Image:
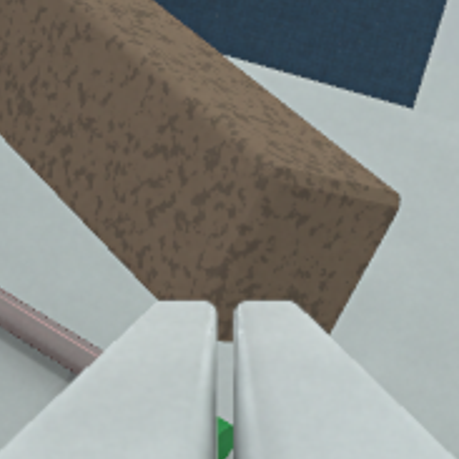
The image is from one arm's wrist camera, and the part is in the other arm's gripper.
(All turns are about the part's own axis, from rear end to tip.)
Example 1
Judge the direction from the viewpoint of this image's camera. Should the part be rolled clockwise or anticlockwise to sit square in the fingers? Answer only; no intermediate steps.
anticlockwise
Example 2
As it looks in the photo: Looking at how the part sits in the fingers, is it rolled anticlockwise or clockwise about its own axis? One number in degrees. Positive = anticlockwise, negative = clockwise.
-15.5
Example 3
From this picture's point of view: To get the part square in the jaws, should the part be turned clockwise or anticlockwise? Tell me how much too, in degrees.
15.5 degrees anticlockwise
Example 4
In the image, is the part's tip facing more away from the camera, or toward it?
toward
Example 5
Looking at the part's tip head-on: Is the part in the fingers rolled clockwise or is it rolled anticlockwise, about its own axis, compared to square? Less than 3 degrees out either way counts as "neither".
clockwise
